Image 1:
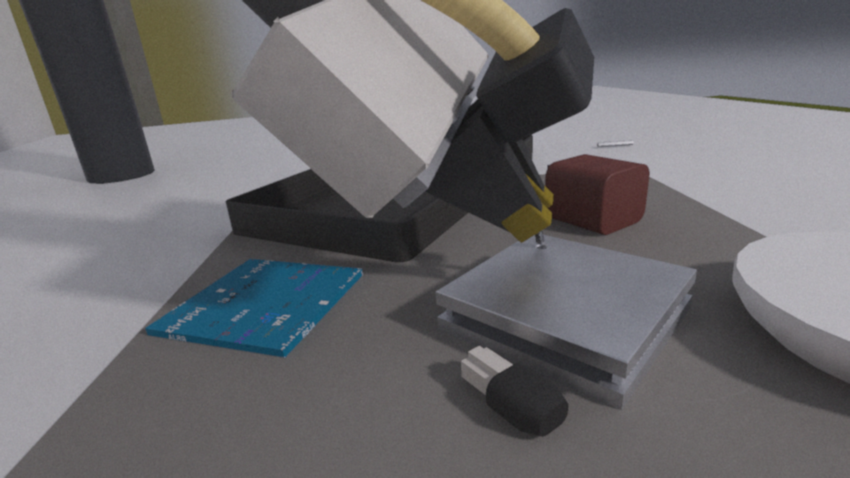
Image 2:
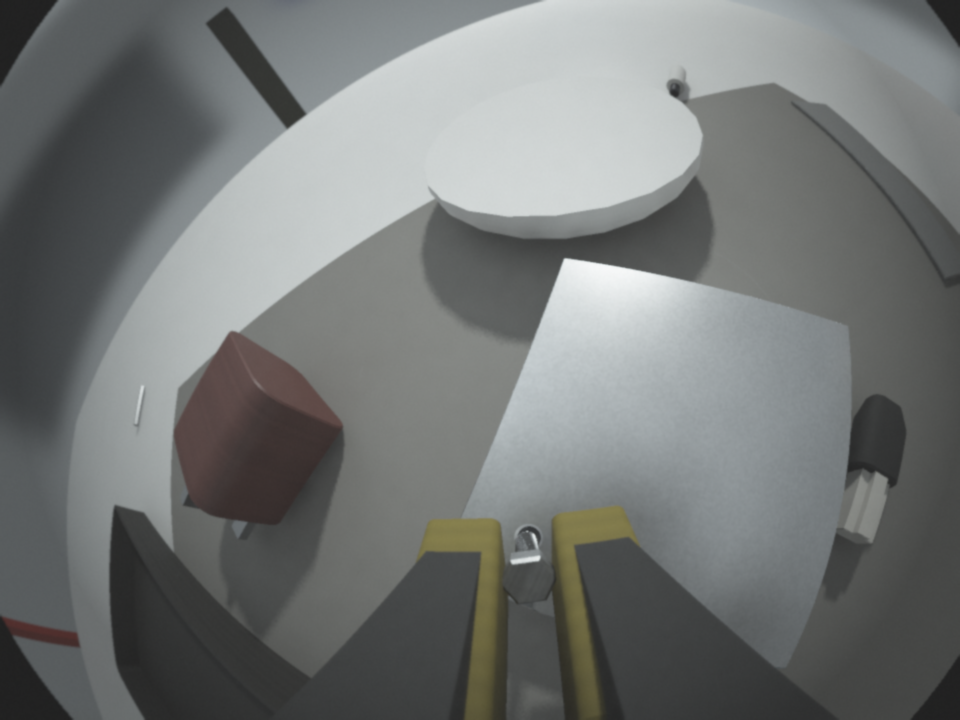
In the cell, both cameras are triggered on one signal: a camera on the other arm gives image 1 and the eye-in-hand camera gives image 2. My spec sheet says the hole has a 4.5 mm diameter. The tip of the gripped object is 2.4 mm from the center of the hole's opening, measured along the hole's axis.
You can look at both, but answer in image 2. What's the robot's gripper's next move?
Swing the gripped object's rear end 13° to the left and 10° toward the top of the picture, pivoting on its tip. Then push it straight in.
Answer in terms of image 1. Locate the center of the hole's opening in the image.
(541, 246)
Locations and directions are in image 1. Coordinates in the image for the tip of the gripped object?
(540, 242)
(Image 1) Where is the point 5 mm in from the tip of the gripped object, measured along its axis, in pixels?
(538, 233)
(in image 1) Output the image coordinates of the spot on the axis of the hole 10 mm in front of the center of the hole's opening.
(542, 227)
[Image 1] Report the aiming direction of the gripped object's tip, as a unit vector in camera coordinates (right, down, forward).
[0.29, 0.81, 0.50]
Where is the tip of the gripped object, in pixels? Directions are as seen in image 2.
(526, 541)
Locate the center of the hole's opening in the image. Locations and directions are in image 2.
(528, 537)
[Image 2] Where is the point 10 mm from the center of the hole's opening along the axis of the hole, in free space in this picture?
(515, 542)
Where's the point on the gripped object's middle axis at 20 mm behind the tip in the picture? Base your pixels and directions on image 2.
(528, 579)
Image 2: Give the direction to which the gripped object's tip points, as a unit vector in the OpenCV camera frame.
[0.08, 0.29, 0.95]
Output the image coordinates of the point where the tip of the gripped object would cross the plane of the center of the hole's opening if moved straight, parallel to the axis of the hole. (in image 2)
(529, 540)
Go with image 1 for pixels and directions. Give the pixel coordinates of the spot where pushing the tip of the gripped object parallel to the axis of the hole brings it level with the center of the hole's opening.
(540, 247)
